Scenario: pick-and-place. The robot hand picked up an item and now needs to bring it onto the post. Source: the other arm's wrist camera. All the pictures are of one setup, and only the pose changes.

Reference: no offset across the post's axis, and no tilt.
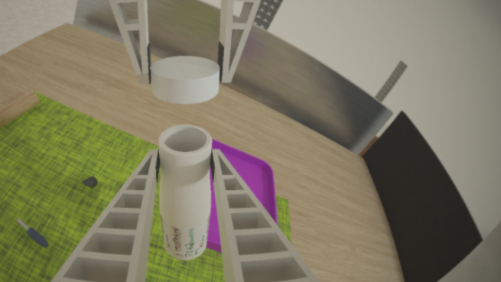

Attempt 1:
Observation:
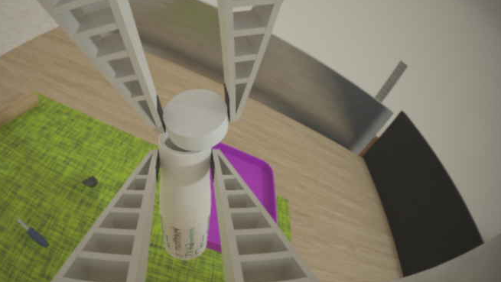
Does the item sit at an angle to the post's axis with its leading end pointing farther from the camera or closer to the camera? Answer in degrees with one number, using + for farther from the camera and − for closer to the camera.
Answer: 18

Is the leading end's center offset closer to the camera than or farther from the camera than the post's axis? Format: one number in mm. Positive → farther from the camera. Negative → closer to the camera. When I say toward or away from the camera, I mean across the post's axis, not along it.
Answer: 0.9
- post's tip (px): [185, 138]
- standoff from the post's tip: 7.6 mm

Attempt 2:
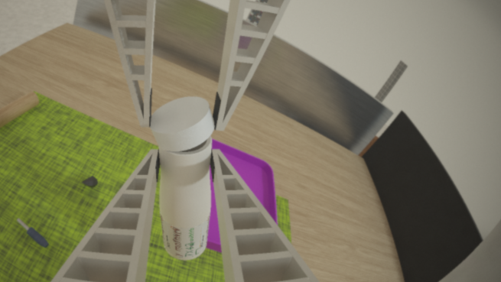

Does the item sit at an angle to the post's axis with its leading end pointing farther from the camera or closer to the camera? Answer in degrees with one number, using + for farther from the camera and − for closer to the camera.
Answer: 1

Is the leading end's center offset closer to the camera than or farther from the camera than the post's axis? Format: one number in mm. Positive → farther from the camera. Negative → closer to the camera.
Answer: -0.2
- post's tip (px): [185, 138]
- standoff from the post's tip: 4.8 mm

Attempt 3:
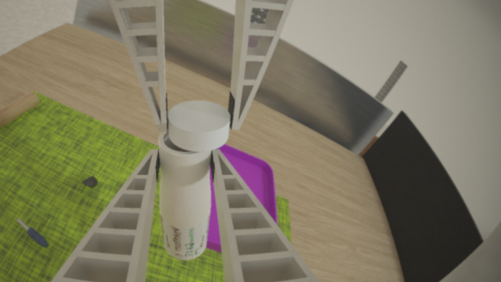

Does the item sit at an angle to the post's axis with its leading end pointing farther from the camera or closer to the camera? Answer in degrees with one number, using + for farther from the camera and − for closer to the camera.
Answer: 0

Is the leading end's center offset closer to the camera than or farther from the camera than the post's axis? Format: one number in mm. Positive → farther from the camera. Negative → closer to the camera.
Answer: 0.7
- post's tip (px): [185, 138]
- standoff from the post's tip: 2.9 mm

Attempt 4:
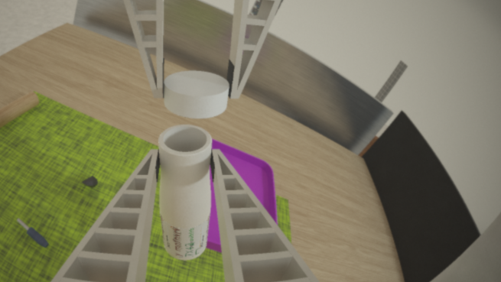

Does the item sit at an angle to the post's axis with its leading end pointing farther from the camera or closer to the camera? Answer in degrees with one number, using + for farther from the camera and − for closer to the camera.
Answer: 0

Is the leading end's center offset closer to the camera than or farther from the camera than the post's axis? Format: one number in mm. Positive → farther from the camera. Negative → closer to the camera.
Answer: 4.0
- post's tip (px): [185, 138]
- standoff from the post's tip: 19.7 mm

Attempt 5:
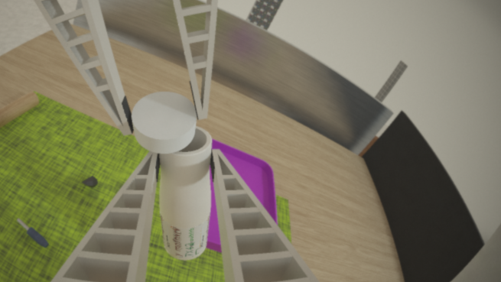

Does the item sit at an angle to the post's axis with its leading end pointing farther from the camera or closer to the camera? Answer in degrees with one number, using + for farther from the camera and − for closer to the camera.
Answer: 17

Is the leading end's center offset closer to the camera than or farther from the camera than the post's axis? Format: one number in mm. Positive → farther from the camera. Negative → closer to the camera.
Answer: -0.4
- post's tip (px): [185, 138]
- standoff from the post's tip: 7.0 mm

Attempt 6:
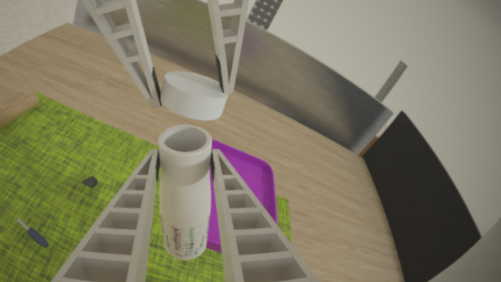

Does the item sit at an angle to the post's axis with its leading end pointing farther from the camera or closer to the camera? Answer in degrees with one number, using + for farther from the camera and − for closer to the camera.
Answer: -4

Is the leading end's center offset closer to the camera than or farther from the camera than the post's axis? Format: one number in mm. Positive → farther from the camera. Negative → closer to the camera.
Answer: 0.9
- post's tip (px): [185, 138]
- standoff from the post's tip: 20.4 mm
